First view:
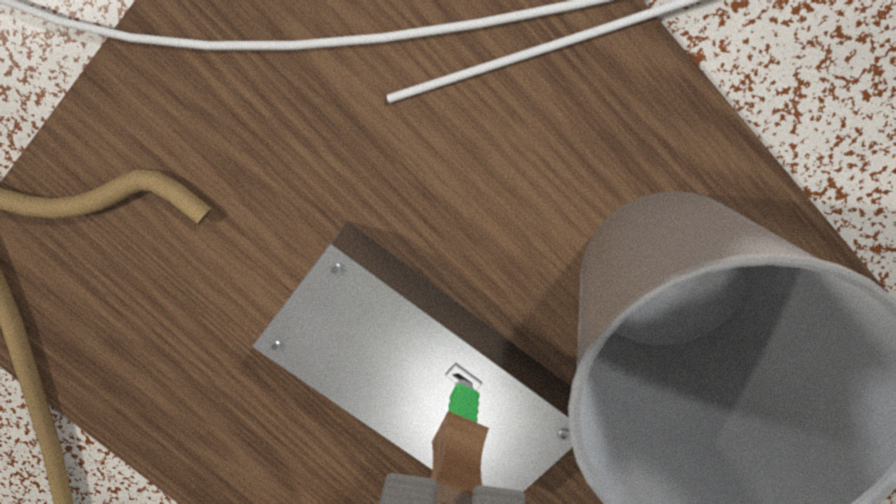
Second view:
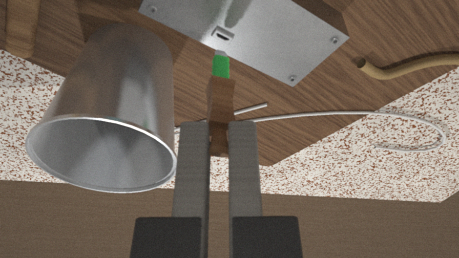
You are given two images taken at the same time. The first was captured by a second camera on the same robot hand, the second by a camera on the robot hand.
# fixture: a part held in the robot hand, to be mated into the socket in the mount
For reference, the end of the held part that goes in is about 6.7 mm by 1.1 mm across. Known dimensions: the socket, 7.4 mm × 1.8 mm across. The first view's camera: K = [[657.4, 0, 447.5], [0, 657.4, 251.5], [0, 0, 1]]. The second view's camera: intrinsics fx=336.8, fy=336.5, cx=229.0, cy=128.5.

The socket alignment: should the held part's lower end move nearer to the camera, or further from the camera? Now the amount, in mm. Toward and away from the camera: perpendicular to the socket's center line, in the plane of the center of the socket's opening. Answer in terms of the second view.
3.7 mm nearer
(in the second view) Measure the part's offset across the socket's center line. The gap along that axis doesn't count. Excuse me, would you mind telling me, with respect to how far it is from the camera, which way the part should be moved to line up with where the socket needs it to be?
Nearer the camera
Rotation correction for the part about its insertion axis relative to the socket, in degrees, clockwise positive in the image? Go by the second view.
+15
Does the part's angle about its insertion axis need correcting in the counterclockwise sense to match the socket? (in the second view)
No.
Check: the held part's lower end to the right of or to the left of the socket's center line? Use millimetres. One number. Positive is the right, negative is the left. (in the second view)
-0.7
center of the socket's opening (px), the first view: (463, 380)
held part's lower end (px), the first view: (466, 381)
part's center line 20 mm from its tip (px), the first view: (461, 422)
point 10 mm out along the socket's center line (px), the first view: (461, 398)
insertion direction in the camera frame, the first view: [0.09, -0.37, 0.92]
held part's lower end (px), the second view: (220, 50)
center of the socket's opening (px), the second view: (222, 37)
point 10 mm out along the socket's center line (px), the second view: (222, 50)
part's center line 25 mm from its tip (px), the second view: (220, 85)
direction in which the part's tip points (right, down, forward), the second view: [-0.01, -0.80, 0.60]
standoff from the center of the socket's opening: 6.2 mm
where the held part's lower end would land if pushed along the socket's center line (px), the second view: (220, 43)
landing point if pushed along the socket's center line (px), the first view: (467, 370)
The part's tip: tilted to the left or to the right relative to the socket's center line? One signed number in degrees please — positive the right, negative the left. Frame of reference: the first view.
0
